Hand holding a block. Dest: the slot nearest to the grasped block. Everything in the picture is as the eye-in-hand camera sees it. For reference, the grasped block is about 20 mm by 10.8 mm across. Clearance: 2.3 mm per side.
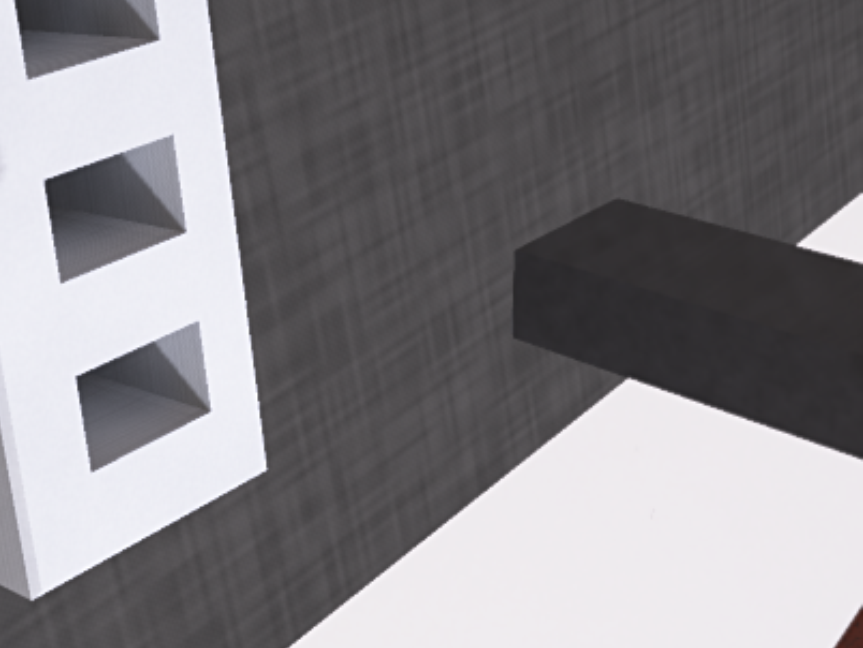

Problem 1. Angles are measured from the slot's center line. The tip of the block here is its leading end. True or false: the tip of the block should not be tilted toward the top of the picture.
True
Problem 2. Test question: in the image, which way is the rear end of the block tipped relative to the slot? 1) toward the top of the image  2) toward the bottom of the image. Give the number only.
2
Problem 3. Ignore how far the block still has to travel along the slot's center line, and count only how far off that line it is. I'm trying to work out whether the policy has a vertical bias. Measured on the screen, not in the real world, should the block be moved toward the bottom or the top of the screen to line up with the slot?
Bottom
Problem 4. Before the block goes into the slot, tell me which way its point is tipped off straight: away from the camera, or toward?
Toward
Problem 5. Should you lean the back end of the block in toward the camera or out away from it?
toward
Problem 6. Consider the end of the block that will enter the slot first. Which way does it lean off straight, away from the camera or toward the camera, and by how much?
Toward the camera, 3°
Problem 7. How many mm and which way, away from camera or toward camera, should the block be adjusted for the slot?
7.0 mm toward the camera.
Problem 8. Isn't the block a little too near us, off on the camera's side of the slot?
No
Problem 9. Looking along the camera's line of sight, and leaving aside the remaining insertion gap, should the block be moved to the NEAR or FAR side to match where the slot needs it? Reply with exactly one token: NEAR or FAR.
NEAR
